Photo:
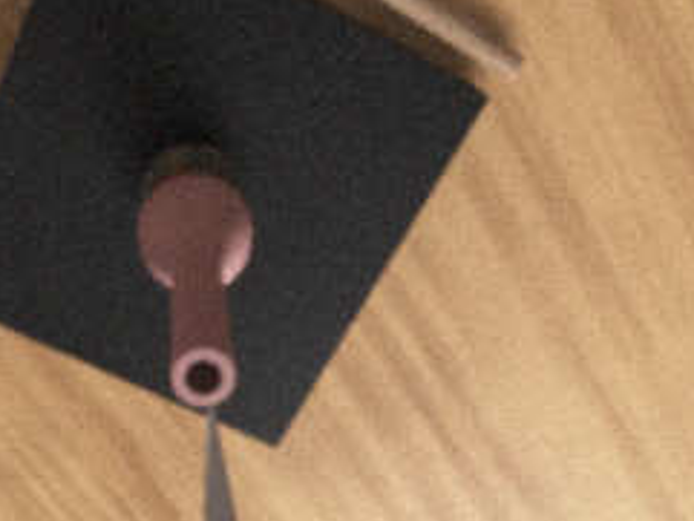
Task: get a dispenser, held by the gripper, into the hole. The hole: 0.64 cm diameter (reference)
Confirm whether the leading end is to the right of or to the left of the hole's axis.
right
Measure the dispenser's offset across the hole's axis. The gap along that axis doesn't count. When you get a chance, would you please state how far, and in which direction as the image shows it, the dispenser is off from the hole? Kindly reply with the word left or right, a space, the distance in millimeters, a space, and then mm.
right 1 mm
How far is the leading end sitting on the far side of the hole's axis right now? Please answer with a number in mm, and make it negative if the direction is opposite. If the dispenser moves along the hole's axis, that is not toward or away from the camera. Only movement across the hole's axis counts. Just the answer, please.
+3
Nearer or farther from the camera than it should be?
farther
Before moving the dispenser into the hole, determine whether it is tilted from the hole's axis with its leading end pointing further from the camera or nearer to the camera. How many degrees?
1° further
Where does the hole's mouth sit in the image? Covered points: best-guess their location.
(203, 378)
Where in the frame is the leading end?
(211, 411)
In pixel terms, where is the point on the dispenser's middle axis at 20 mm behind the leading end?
(215, 470)
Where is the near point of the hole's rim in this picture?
(202, 360)
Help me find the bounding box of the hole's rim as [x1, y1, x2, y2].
[183, 360, 222, 395]
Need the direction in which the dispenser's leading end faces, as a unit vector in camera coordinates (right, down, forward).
[-0.02, -0.51, 0.86]
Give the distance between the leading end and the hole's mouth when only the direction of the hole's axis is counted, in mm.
7
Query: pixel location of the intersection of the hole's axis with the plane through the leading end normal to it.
(204, 396)
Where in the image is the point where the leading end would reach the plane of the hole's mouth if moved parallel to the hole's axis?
(210, 392)
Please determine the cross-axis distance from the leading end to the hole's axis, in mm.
3
